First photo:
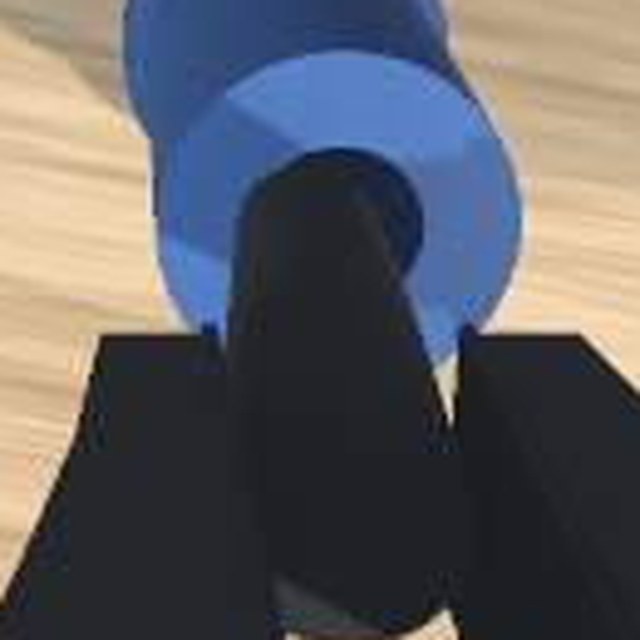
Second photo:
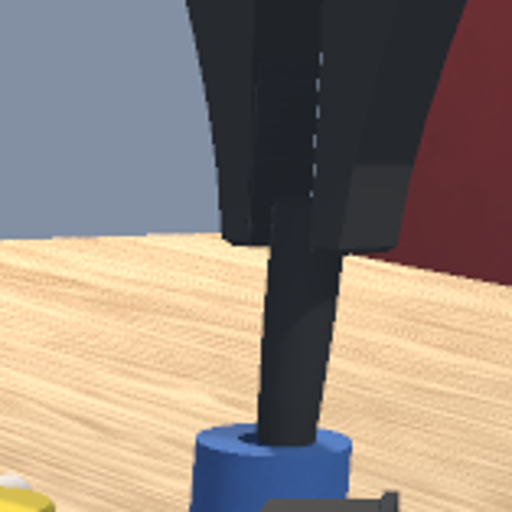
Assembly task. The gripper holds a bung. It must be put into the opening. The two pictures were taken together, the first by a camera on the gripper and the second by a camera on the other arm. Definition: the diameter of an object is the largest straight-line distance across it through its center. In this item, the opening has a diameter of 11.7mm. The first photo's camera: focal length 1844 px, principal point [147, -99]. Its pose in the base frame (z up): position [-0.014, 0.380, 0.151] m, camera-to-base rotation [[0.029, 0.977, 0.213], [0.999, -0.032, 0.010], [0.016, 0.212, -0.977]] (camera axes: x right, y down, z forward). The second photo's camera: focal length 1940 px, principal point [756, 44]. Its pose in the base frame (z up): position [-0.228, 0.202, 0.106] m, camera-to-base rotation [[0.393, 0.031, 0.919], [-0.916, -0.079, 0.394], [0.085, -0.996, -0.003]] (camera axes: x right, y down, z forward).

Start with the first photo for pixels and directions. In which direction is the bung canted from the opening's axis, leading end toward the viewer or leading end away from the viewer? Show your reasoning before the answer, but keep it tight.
Leading end at [306, 230]
30 mm back along its center line: [336, 443]
If it were straight, that would be at [365, 455]
The difference has a component of 18.6 px toward the viewer
At about 17.69 px/mm, that's 18.6 / 17.69 = 1.1 mm
Its tail end leans asin(1.1 / 30) = 2° that way, so its leading end points away from the viewer
Final answer: Away

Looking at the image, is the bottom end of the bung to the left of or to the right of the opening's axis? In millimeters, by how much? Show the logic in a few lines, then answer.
Leading end at [306, 230], opening at [339, 228]
Gap along the axis ≈ 0.4 mm
Pushed straight in, it lands at [306, 228]
Its miss has a component of 31.6 px to the left
Scale that way ≈ 14.78 px/mm
Offset = 31.6 / 14.78 = 2.1 mm
Final answer: Left, 2.1 mm

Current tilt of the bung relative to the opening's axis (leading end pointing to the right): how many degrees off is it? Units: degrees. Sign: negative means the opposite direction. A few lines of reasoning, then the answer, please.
Leading end at [306, 230]
30 mm back along its center line: [336, 443]
If it were straight, that would be at [365, 455]
The difference has a component of 24.9 px to the left
At about 19.4 px/mm, that's 24.9 / 19.4 = 1.3 mm
Its tail end leans asin(1.3 / 30) = 2° that way, so its leading end points to the right
Final answer: 2
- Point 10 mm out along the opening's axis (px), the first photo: [357, 290]
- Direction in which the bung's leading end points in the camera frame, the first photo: [0.03, -0.19, 0.98]
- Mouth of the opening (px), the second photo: [274, 439]
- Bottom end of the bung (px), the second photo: [285, 439]
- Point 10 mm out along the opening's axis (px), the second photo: [279, 377]
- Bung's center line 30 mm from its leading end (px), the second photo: [306, 256]
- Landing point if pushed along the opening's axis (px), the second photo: [285, 441]

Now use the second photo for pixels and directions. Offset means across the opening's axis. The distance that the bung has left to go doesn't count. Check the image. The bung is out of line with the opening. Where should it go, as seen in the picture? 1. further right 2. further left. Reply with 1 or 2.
2
